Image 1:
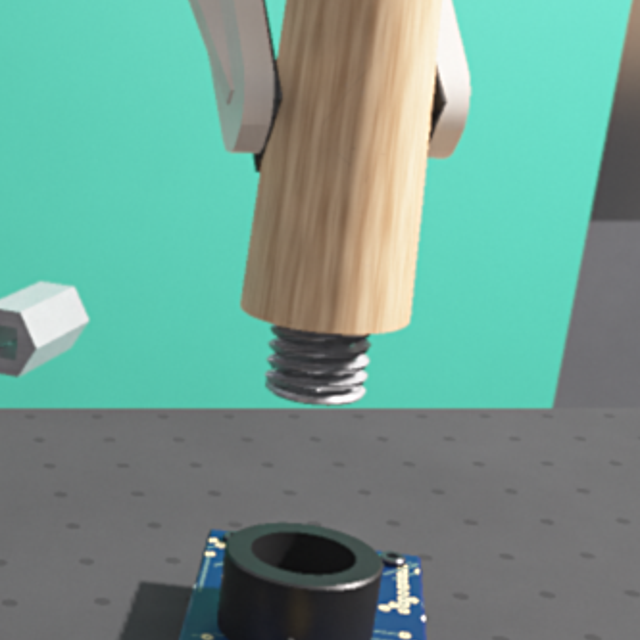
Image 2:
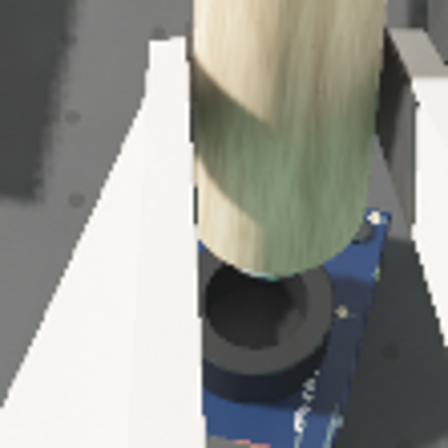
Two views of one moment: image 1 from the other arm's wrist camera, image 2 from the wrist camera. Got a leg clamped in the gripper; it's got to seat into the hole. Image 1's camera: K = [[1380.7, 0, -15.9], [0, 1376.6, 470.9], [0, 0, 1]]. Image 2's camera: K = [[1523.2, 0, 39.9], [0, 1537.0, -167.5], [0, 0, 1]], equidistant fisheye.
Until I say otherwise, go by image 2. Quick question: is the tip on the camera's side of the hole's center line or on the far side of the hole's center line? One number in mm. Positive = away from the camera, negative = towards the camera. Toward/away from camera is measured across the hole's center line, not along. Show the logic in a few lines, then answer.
Image 2: tip at (271, 233), hole at (256, 300)
Image 1: tip at (313, 391), hole at (303, 552)
Let g be the gap along the axis, d the offset away from image 2's camera, and s the offset to the right in image 2
s ≈ 1.5 mm
In image 2 it looks 10.0 mm out along the axis: 0.41 g + 0.91 d - 0.01 s = 10.0
In image 1 it looks 25.9 mm out along the axis: 0.92 g - 0.4 d - 0.07 s = 25.9
Solving: g = 27.6 mm, d = -1.4 mm
So: -1.4
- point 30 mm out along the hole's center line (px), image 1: (325, 380)
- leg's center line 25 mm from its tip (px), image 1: (333, 236)
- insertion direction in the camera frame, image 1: [-0.03, 0.93, 0.37]
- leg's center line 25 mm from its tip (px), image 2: (279, 147)
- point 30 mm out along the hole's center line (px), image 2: (263, 215)
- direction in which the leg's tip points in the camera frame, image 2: [0.09, 0.67, 0.74]
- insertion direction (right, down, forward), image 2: [0.09, 0.67, 0.74]
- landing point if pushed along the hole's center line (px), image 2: (264, 310)
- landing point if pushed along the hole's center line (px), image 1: (293, 548)
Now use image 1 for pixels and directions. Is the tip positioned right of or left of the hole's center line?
left
